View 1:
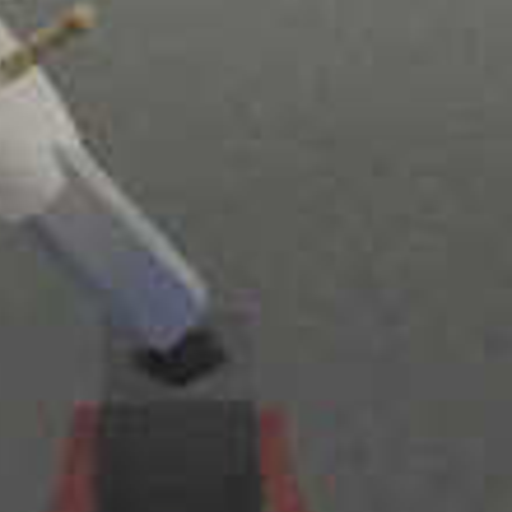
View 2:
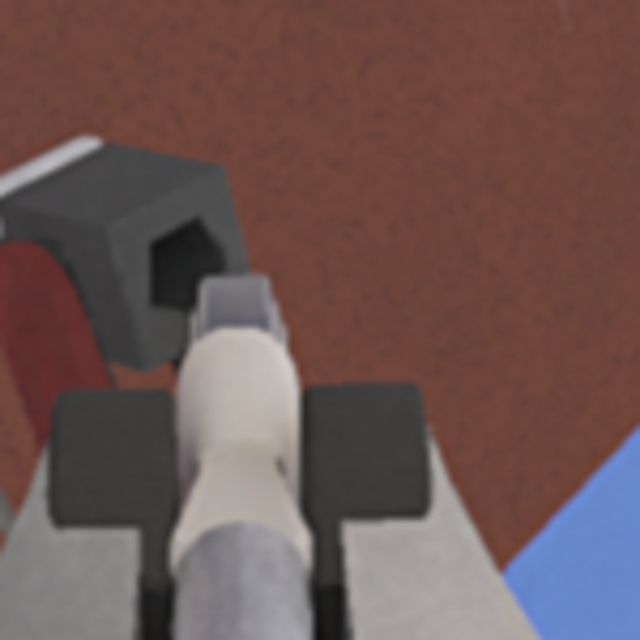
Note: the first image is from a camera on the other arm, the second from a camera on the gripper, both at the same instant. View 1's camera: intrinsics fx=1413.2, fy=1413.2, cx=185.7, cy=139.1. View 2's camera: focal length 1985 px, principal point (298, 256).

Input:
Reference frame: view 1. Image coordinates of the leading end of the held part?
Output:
(175, 320)

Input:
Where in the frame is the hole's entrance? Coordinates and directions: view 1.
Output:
(178, 351)

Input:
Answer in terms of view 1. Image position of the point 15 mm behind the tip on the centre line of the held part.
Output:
(68, 206)

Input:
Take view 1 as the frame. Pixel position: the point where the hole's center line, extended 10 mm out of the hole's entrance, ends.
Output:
(178, 264)

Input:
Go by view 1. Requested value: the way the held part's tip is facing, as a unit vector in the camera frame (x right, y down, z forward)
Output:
[0.63, 0.71, 0.30]

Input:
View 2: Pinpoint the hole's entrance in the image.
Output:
(187, 269)

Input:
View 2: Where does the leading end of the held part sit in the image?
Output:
(236, 313)

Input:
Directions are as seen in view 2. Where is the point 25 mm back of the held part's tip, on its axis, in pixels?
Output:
(238, 420)

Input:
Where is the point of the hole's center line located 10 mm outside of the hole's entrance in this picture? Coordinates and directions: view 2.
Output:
(258, 288)

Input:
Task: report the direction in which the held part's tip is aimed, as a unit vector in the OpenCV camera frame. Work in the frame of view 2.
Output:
[-0.04, -0.31, 0.95]

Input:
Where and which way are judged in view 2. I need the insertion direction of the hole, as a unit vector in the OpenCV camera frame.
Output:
[-0.67, -0.16, 0.73]

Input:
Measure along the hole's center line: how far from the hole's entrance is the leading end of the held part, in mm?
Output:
6.1 mm

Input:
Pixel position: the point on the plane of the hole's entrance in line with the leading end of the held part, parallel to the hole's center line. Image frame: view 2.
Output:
(194, 301)

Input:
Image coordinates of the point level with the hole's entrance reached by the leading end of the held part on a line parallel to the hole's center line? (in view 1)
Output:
(175, 372)

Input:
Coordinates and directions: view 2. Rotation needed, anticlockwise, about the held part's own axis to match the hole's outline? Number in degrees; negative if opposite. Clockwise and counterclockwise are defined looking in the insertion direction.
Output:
13

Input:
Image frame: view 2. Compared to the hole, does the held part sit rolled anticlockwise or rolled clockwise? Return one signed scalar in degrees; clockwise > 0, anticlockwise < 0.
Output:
13

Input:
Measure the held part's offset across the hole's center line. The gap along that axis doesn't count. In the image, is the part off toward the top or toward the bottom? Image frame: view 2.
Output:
Bottom

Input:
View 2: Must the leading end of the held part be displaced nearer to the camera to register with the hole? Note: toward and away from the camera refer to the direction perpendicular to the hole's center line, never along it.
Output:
Yes

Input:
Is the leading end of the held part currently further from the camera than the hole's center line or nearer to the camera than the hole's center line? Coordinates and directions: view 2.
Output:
Further

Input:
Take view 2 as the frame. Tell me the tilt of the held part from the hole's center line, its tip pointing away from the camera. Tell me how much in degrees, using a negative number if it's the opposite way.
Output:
36

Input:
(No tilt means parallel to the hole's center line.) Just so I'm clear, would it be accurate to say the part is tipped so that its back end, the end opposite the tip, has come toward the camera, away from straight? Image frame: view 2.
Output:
Yes

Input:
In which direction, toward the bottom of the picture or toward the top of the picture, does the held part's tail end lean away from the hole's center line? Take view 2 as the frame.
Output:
Down

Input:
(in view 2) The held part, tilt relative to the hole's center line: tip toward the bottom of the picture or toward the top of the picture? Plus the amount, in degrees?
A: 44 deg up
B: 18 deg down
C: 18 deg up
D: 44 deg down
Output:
C

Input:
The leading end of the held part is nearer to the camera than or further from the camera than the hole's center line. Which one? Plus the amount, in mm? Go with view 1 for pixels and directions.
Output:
3.2 mm nearer

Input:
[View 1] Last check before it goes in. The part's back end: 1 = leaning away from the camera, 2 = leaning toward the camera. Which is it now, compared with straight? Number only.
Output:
1

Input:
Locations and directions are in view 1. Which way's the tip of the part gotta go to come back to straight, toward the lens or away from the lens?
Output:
Away
